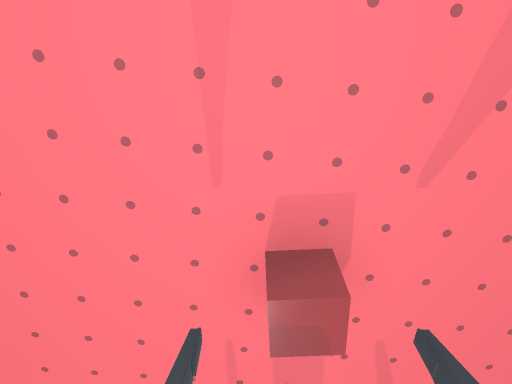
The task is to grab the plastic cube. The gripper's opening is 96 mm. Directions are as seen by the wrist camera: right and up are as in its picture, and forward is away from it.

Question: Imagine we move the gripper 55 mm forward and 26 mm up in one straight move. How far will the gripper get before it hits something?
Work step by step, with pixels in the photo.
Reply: Path of the gripper's tip: (308, 334) to (293, 253)
Height above the table: 56 mm to -5 mm
After 57 mm, a finger hits the table at (375, 253).
Answer: About 57 mm

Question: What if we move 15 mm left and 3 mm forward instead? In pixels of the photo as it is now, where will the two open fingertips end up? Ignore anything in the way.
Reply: (169, 331) and (378, 332)

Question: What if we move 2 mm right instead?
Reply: (206, 334) and (419, 335)

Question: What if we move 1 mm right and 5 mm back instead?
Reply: (203, 338) and (423, 339)

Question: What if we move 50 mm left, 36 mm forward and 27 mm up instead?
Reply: (124, 256) and (293, 257)

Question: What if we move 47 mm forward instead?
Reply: (215, 298) and (374, 299)

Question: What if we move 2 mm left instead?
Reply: (196, 334) and (409, 335)
